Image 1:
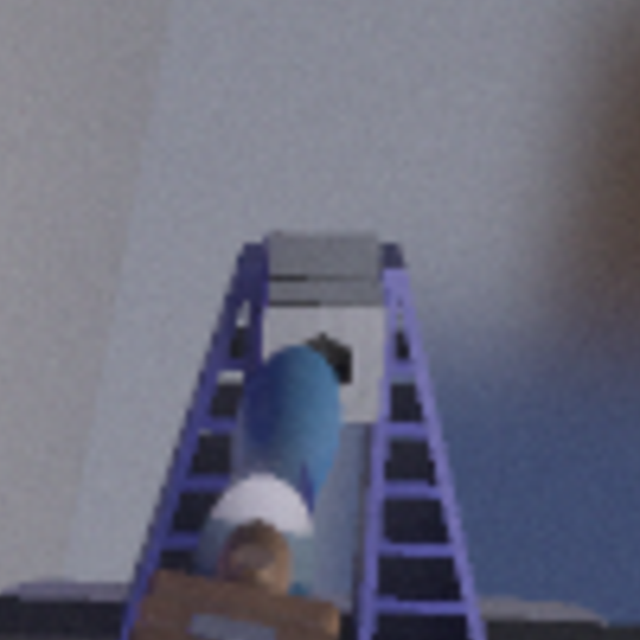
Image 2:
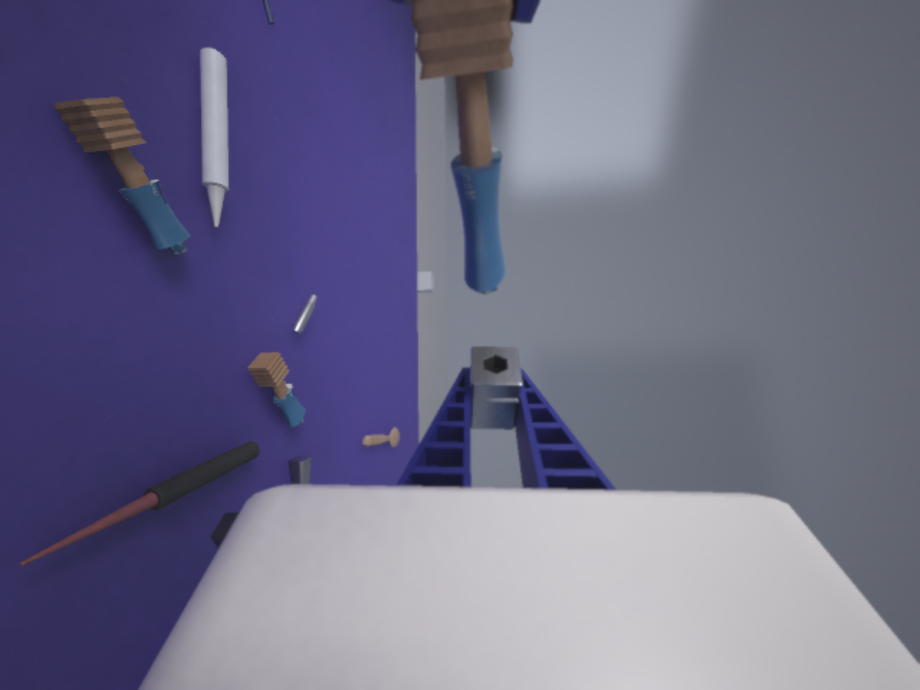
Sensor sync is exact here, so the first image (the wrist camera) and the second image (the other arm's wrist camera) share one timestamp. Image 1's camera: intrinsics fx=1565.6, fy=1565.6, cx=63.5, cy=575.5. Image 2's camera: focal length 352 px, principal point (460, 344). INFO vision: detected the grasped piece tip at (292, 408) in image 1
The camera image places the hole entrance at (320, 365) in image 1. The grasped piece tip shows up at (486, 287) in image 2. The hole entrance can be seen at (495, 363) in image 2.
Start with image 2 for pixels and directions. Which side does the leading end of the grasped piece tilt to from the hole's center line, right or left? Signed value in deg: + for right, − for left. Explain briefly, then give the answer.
Leading end at (486, 287)
50 mm back along its center line: (468, 48)
If it were straight, that would be at (499, 46)
The difference has a component of 31.5 px left
At about 5.67 px/mm, that's 31.5 / 5.67 = 5.6 mm
Its rear end leans asin(5.6 / 50) = 6° that way, so its leading end points right
So: 6
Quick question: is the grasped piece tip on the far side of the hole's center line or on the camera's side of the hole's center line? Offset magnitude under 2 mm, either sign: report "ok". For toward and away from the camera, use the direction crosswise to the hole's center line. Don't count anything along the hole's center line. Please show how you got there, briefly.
Image 2: leading end at (486, 287), hole at (495, 363)
Image 1: leading end at (292, 408), hole at (320, 365)
Let g be the gap along the axis, d the offset away from image 2's camera, and s the offset to the right in image 2
s ≈ -4.3 mm
In image 2 it looks 20.3 mm out along the axis: 0.7 g + 0.71 d + 0.02 s = 20.3
In image 1 it looks 4.4 mm out along the axis: 0.44 g - 0.88 d + 0.17 s = 4.4
Solving: g = 23.2 mm, d = 5.8 mm
So: far side
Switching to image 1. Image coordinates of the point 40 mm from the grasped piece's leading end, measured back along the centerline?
(241, 621)
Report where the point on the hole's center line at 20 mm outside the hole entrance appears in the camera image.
(323, 446)
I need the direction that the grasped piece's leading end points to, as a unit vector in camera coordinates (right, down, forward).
[0.23, -0.55, 0.81]
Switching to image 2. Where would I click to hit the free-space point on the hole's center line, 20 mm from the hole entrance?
(500, 310)
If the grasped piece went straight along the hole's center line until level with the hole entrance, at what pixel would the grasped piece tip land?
(482, 349)
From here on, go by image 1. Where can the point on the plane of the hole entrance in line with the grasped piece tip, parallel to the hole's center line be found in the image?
(292, 317)
